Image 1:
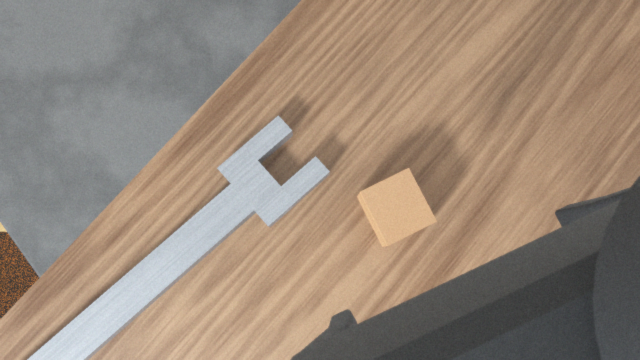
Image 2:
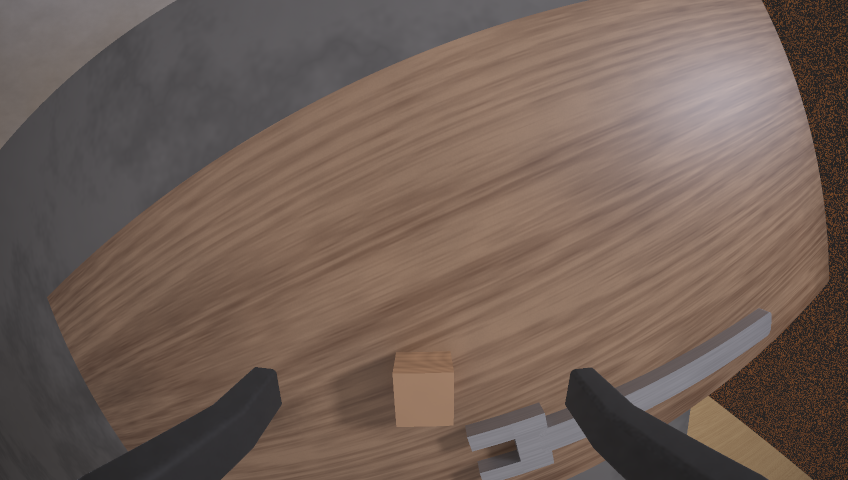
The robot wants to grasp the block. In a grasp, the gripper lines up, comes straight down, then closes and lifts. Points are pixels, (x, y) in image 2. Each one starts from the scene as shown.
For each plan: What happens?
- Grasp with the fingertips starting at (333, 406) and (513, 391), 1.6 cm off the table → It's held firmly, and lifts cleanly.
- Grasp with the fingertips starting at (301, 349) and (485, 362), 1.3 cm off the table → It slips out as the fingers close.
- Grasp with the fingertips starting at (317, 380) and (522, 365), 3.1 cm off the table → The fingers miss it, and close on air.
